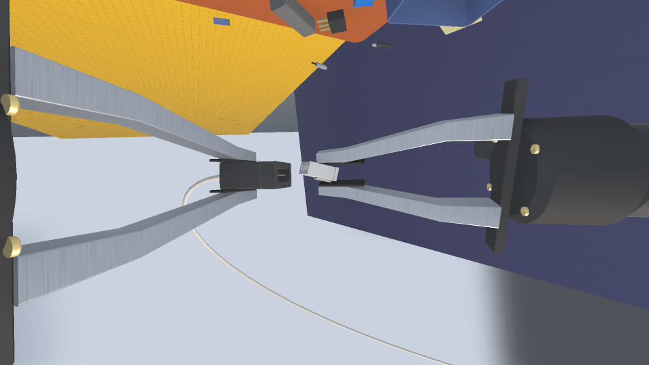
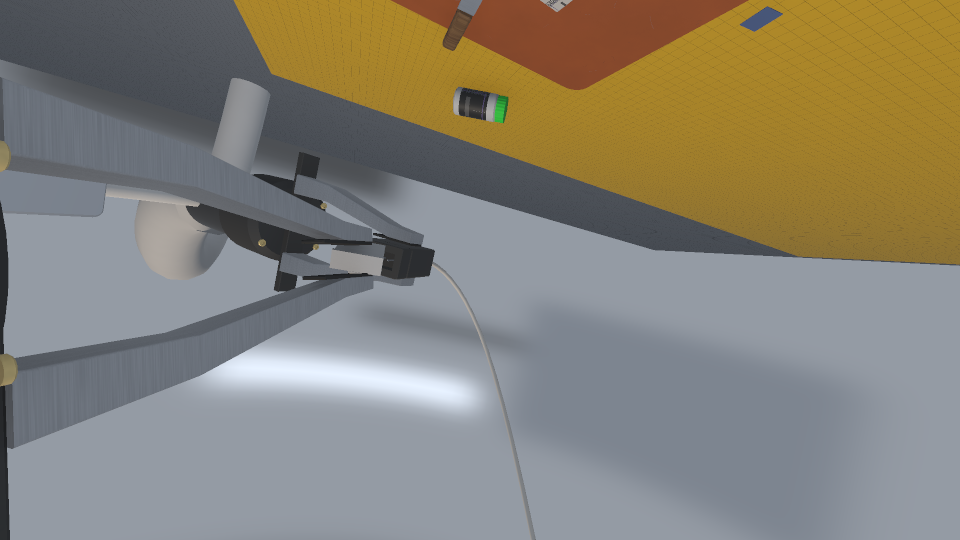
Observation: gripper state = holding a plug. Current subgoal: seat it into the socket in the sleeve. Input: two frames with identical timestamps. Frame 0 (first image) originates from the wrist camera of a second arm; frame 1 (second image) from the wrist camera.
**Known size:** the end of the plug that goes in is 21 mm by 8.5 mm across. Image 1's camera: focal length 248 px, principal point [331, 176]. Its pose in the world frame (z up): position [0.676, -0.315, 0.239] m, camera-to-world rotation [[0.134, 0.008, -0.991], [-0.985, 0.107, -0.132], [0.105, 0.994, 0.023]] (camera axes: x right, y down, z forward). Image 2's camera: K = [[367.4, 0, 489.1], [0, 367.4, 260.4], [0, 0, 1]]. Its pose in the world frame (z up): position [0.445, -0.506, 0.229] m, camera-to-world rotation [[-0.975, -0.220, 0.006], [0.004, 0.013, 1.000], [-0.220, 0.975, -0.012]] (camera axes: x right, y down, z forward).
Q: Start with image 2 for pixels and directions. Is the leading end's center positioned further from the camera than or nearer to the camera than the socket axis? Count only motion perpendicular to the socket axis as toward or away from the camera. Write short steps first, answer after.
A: Image 2: leading end at [363, 249], socket at [376, 257]
Image 1: leading end at [304, 167], socket at [284, 175]
Let g be the gap along the axis, d the offset away from image 2's camera, and s the offset downward in image 2
s ≈ -4.4 mm
In image 2 it looks 6.6 mm out along the axis: 0.58 g + 0.82 d + 0.01 s = 6.6
In image 1 it looks 13.1 mm out along the axis: 0.94 g - 0.34 d + 0.07 s = 13.1
Solving: g = 13.7 mm, d = -1.6 mm
=> nearer
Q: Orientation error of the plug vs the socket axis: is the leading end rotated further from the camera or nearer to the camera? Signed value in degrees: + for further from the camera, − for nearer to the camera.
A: 29
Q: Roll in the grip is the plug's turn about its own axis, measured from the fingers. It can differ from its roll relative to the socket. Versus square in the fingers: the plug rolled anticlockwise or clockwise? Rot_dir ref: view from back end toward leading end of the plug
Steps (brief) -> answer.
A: Across its leading end, its midline runs from [341, 245] to [384, 253]
Square in the fingers, that would run from [341, 249] to [384, 248]
So it's rolled about 12° clockwise
=> clockwise
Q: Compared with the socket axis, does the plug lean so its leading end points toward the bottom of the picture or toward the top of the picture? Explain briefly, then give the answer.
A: Leading end at [363, 249]
10 mm back along its center line: [360, 255]
If it were straight, that would be at [349, 248]
The difference has a component of 6.9 px toward the bottom of the picture
At about 2.07 px/mm, that's 6.9 / 2.07 = 3.3 mm
Its back end leans asin(3.3 / 10) = 19° that way, so its leading end points toward the top of the picture
=> up
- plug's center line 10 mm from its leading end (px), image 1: [317, 171]
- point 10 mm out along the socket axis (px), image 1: [298, 174]
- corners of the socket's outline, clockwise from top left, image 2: [362, 245], [395, 254], [391, 270], [358, 261]
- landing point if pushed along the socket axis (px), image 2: [379, 249]
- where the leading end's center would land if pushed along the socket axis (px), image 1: [284, 168]
